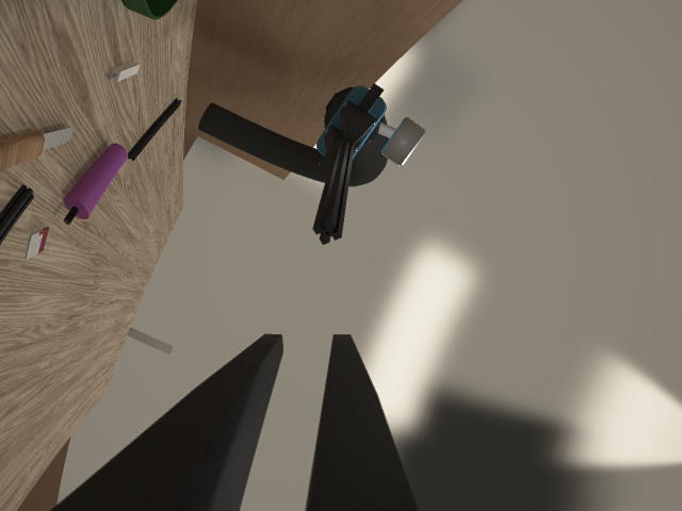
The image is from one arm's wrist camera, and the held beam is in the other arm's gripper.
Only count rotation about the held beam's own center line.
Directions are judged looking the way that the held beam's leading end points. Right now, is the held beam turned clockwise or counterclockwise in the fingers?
counterclockwise
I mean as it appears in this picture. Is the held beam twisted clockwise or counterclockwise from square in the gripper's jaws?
clockwise
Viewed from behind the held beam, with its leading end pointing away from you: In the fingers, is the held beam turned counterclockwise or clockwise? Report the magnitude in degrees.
counterclockwise, 30°
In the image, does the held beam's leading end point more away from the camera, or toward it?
toward
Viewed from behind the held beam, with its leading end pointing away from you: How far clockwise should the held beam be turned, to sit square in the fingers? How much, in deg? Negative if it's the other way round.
30
